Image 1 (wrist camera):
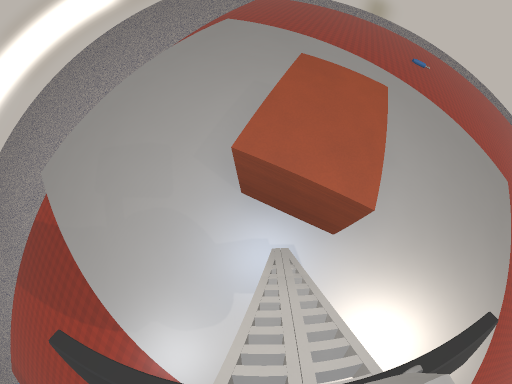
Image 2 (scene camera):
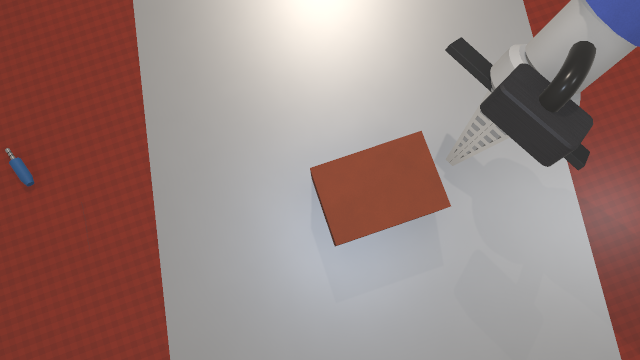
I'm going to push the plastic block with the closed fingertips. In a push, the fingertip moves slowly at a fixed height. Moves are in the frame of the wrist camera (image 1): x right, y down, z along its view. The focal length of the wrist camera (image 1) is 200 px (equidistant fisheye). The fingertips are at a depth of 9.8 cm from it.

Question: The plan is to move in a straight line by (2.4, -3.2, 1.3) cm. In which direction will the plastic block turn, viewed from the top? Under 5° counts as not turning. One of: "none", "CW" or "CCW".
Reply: CCW

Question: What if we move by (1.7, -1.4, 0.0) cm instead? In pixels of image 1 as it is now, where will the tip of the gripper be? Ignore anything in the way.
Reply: (312, 225)

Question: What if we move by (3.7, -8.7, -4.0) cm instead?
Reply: (376, 56)

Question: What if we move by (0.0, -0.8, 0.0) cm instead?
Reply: (280, 238)

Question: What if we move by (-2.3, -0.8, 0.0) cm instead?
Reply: (234, 239)
